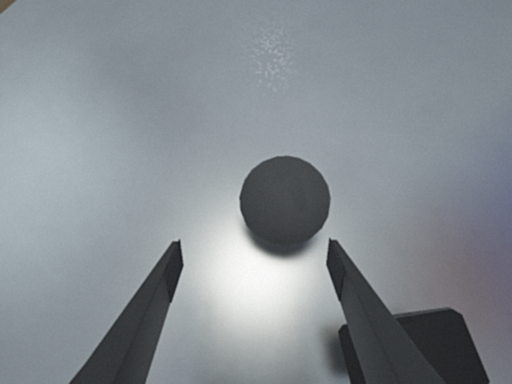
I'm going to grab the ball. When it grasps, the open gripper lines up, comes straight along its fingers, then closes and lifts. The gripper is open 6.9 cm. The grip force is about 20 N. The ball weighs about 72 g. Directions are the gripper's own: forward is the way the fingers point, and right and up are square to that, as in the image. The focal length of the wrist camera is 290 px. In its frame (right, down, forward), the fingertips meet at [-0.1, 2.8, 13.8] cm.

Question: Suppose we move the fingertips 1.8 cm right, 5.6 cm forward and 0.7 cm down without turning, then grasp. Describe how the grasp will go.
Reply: It's held firmly, and lifts cleanly.
